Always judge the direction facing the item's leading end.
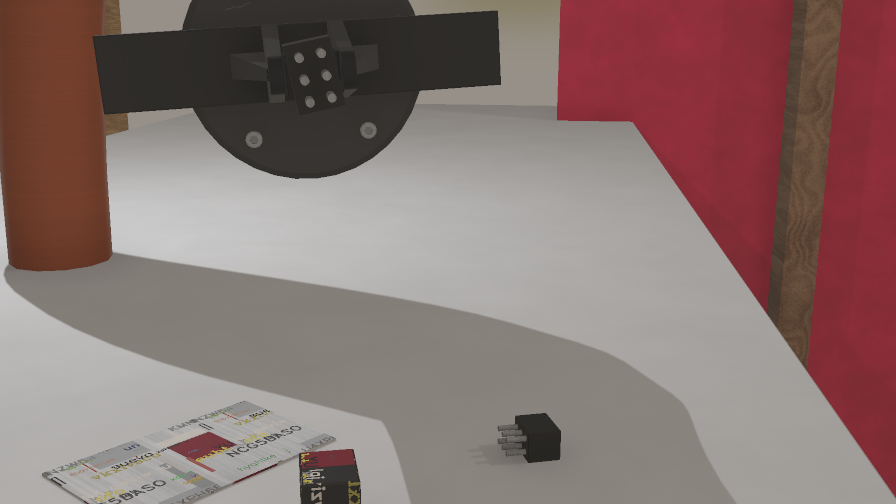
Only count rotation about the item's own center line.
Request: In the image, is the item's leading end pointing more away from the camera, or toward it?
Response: Toward
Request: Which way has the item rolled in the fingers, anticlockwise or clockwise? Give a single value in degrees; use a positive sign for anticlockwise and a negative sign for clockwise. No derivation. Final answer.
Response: 9
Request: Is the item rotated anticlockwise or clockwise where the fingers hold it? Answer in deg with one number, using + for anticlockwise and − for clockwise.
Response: 9
